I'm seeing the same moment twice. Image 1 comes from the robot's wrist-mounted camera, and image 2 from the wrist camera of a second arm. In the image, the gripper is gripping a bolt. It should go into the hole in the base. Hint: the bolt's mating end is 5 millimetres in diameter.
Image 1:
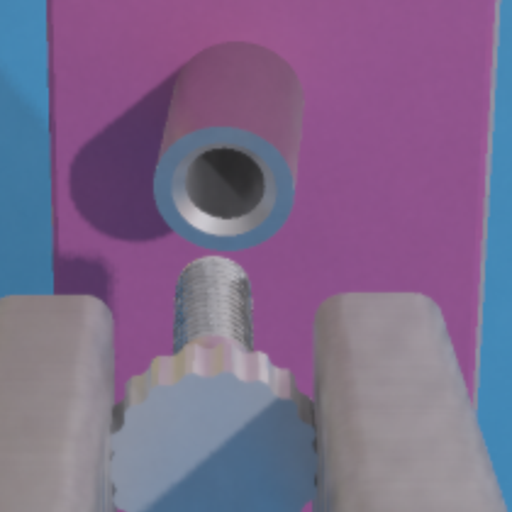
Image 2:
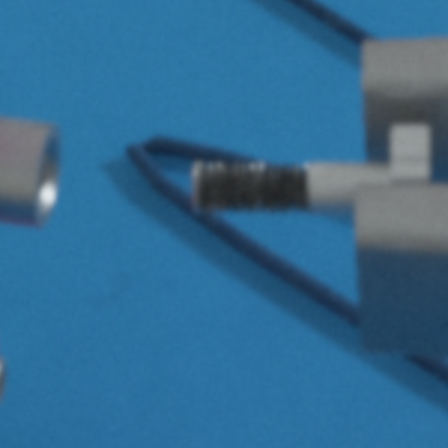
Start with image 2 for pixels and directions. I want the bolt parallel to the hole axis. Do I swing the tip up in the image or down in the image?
Up
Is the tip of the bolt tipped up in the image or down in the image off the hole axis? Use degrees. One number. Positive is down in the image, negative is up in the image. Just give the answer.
6
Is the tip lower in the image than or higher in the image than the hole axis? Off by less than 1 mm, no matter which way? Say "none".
none
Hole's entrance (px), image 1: [223, 189]
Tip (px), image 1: [213, 289]
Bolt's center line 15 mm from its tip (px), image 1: [213, 408]
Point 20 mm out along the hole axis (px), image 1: [197, 346]
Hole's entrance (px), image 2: [48, 175]
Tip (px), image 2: [195, 187]
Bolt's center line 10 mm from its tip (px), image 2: [303, 188]
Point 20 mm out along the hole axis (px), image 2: [259, 202]
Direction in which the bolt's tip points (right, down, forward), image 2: [-0.99, 0.01, 0.15]
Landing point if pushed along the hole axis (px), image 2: [49, 169]
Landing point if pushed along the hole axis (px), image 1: [230, 184]
